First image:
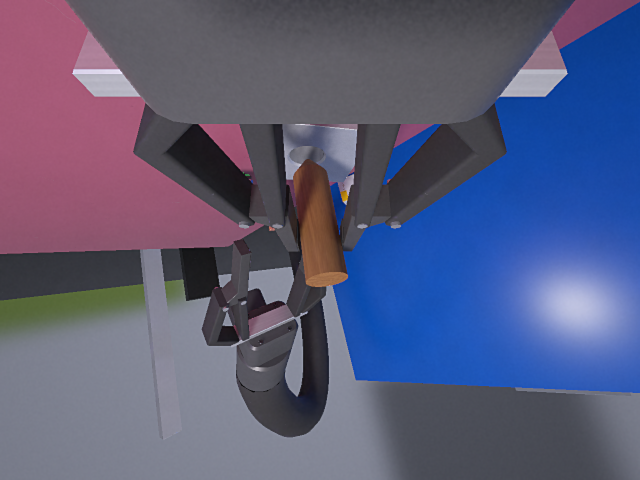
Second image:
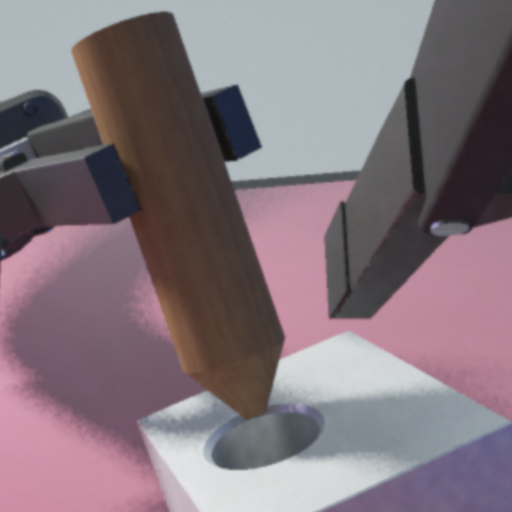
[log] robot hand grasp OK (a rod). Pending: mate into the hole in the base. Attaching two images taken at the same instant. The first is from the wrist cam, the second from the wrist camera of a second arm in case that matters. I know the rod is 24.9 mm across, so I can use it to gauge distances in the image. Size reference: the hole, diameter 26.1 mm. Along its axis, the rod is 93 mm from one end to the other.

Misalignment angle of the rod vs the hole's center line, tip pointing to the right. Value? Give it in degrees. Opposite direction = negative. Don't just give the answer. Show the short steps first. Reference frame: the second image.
Tip at [255, 414]
50 mm back along its center line: [184, 210]
If it were straight, that would be at [191, 214]
The difference has a component of 5.7 px to the left
At about 4.48 px/mm, that's 5.7 / 4.48 = 1.3 mm
Its back end leans asin(1.3 / 50) = 1° that way, so its tip points to the right
=> 1
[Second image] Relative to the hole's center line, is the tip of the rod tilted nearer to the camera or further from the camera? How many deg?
nearer, 14°
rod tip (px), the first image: [307, 161]
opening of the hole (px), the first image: [306, 157]
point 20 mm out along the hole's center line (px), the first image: [308, 181]
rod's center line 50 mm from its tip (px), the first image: [317, 218]
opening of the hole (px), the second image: [263, 435]
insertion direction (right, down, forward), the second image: [0.31, 0.91, 0.28]
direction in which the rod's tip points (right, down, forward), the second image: [0.33, 0.94, 0.04]
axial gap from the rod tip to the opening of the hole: 4.7 mm
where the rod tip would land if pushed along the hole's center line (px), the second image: [261, 432]
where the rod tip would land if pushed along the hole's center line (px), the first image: [307, 155]
